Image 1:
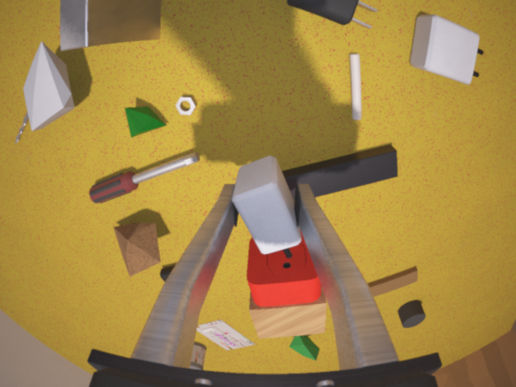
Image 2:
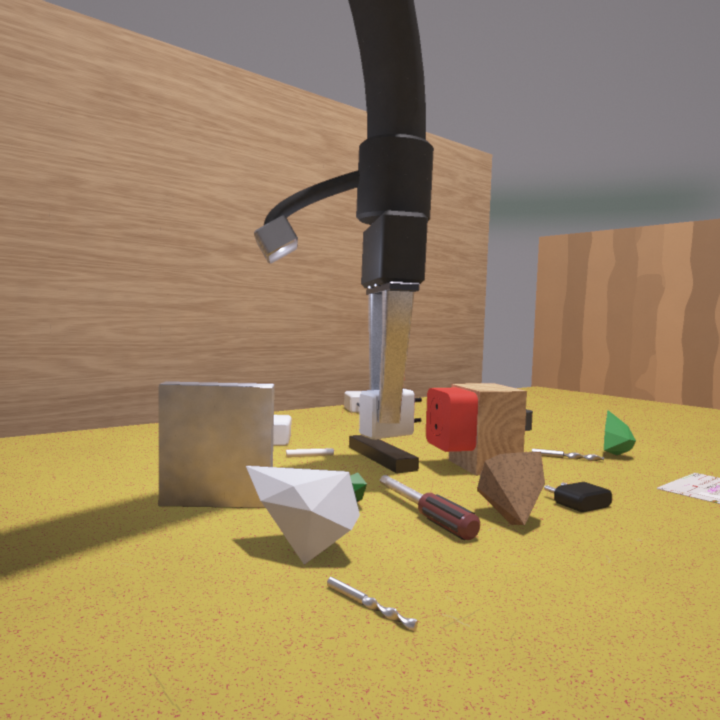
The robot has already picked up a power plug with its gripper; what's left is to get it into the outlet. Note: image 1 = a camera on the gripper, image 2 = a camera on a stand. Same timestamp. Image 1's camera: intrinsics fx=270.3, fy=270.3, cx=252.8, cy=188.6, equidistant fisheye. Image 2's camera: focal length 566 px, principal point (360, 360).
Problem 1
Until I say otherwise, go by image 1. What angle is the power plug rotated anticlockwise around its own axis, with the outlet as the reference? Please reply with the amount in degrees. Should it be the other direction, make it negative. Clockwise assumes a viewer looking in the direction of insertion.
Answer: 0
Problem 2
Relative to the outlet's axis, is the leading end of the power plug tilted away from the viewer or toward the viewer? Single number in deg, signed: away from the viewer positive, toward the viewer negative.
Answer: -2
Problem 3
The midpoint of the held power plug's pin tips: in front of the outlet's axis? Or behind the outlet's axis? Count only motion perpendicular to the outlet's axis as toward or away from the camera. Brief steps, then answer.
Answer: Image 1: leading end at (288, 247), outlet at (286, 256)
Image 2: leading end at (420, 409), outlet at (436, 416)
Let g be the gap along the axis, d the offset away from image 1's camera, and s the offset to the right in image 1
s ≈ 2.7 mm
In image 1 it looks 5.9 mm out along the axis: 0.7 g + 0.71 d - 0.01 s = 5.9
In image 2 it looks -6.5 mm across the axis (down is positive): 0.99 d - 0.15 s = -6.5
Solving: g = 14.7 mm, d = -6.2 mm
=> in front
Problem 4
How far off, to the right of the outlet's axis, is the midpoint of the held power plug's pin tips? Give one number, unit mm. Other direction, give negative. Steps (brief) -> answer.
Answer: Leading end at (288, 247), outlet at (286, 256)
Gap along the axis ≈ 14.8 mm
Pushed straight in, it lands at (290, 261)
Its miss has a component of 3.7 px to the right
Scale that way ≈ 1.37 px/mm
Offset = 3.7 / 1.37 = 2.7 mm
=> 2.7
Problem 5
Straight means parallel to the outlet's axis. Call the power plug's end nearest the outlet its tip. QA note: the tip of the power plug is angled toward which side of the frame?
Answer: Right
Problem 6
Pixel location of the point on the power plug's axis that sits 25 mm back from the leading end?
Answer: (276, 220)
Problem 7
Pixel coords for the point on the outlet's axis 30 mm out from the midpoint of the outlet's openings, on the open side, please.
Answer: (282, 225)
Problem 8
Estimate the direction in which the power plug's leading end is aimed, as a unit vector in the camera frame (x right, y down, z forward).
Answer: [0.40, 0.80, 0.44]
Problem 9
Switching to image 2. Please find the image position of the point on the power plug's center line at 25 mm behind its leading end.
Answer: (398, 412)
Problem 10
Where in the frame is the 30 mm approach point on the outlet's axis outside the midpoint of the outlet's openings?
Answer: (406, 417)
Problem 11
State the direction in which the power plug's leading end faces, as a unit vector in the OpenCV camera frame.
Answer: [0.86, -0.03, 0.51]
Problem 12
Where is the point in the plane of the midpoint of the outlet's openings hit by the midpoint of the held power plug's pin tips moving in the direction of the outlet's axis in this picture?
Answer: (435, 409)
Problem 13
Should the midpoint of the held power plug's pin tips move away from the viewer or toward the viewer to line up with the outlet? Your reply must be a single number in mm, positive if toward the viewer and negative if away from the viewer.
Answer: 1.8
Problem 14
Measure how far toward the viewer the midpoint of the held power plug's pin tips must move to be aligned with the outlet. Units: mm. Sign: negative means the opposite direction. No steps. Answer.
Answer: 1.8
